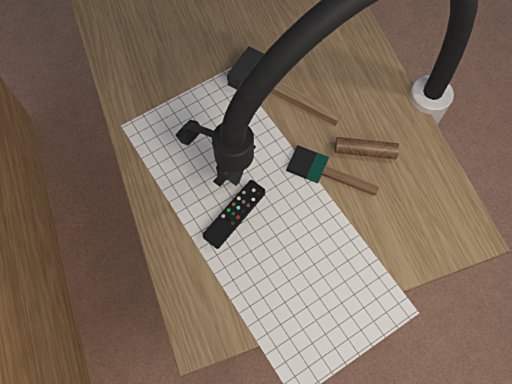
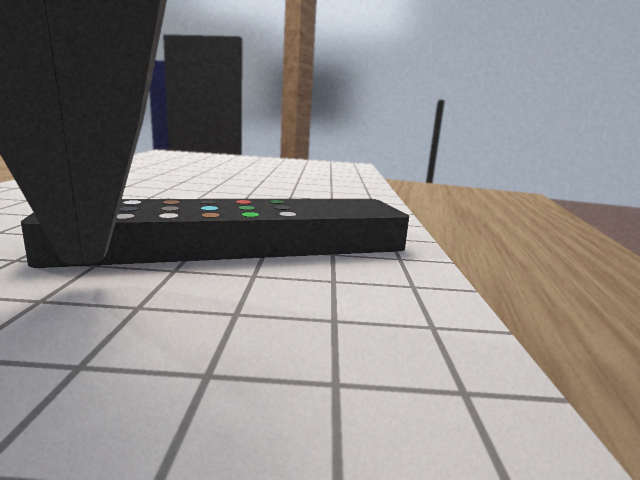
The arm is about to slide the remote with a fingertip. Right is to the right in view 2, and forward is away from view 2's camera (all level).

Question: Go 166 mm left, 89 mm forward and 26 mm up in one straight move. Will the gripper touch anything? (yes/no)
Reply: yes
